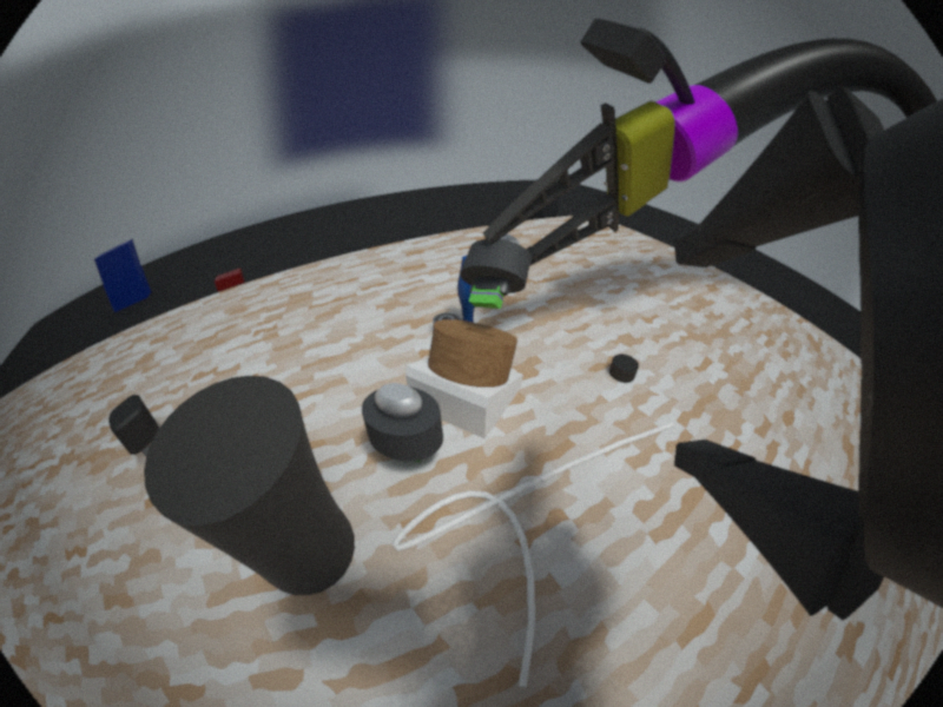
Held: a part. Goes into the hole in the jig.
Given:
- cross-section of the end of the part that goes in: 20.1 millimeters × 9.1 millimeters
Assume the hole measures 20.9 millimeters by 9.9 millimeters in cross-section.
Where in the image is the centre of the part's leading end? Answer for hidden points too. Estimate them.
(484, 305)
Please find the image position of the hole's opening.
(480, 332)
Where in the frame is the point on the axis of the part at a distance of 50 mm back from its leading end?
(502, 244)
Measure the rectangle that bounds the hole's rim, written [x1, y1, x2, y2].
[463, 327, 497, 337]
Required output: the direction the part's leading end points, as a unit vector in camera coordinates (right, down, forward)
[-0.28, 0.94, -0.22]
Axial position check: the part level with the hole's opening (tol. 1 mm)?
no
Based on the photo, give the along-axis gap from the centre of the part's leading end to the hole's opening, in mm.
18.8 mm
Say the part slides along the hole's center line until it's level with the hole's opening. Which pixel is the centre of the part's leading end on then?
(479, 332)
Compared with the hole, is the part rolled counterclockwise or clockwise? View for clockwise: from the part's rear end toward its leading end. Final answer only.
clockwise
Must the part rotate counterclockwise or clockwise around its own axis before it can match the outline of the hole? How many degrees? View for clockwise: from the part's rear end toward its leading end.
counterclockwise, 8°
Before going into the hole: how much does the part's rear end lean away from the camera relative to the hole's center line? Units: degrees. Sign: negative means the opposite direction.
+30
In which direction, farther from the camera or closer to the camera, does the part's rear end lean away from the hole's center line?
farther
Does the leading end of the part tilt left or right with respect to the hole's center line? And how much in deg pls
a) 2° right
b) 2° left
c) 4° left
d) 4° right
c
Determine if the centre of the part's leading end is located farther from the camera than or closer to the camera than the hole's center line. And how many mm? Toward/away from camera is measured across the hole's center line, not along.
Unclear from this view: somewhere between 10.0 mm closer and 5.0 mm farther. I'd look again from closer, or from another side.
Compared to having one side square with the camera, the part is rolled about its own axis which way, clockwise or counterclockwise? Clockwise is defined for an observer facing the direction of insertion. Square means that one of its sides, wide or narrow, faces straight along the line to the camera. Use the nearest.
clockwise
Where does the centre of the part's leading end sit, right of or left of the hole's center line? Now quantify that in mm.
left, 1.0 mm
